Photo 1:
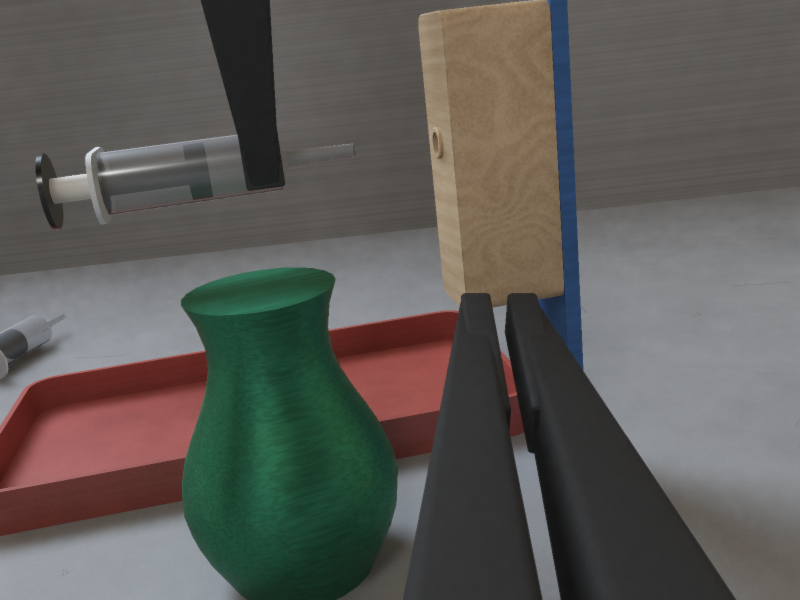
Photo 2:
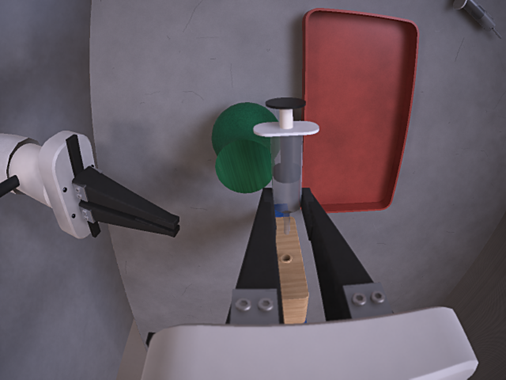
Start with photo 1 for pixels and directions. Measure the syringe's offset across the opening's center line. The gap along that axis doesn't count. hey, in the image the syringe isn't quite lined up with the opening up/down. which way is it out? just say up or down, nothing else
up

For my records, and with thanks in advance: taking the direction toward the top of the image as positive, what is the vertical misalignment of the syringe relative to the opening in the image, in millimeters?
+1.5 mm

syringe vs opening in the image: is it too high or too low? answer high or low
high
